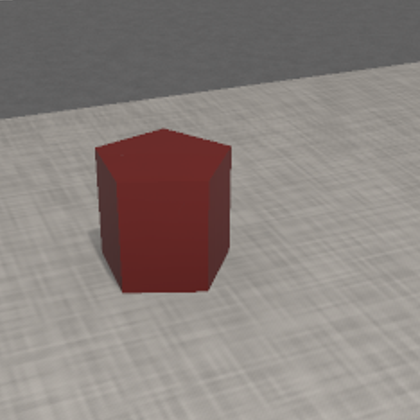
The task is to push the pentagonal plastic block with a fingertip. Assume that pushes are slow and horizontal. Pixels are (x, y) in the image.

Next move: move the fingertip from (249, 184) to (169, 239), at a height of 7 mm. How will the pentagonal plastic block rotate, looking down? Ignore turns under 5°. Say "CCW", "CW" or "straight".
straight

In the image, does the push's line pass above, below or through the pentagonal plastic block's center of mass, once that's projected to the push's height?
Through it

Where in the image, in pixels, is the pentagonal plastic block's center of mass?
(164, 211)

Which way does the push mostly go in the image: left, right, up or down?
left
